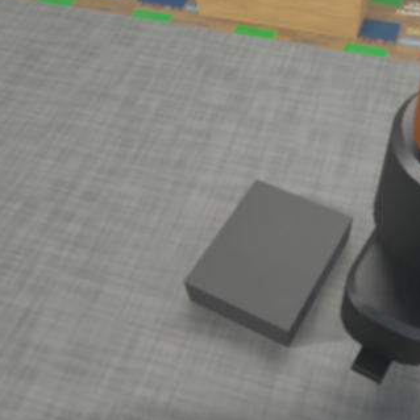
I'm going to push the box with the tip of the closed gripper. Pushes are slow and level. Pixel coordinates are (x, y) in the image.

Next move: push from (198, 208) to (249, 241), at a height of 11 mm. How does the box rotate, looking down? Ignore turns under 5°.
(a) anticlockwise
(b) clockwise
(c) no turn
c

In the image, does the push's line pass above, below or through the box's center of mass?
Through it

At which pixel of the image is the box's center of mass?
(271, 259)

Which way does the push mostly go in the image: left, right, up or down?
right
